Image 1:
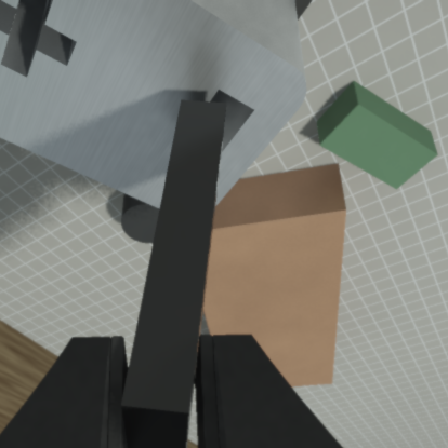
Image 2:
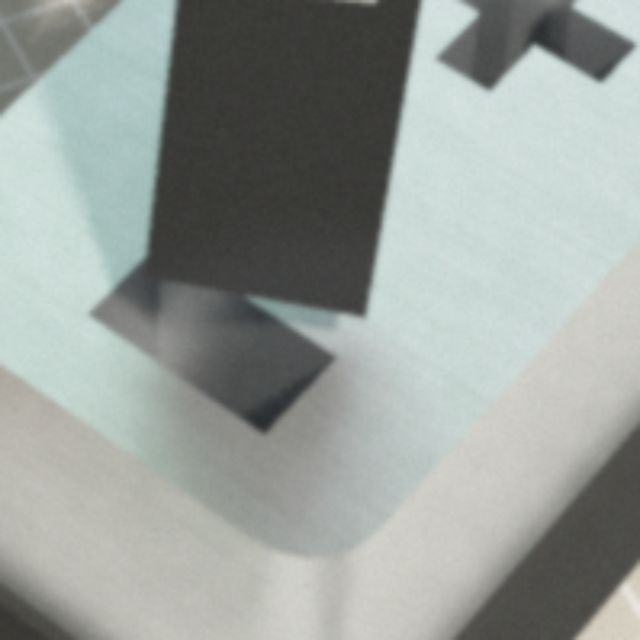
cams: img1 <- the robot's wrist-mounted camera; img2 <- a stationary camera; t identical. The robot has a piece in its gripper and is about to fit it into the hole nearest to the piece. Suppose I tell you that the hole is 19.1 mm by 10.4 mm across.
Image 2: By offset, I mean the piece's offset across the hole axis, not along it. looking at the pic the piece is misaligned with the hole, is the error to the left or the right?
to the right
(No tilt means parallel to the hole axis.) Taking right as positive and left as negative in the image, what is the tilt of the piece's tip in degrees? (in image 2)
-3°
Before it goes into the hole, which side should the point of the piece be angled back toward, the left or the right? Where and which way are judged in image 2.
It should be angled back toward the right.
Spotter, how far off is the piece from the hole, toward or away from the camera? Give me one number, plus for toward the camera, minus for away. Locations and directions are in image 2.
-3 mm
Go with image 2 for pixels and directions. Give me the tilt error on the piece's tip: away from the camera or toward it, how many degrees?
Toward the camera, 5°
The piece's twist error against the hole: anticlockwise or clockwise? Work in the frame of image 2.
The twist error is anticlockwise.
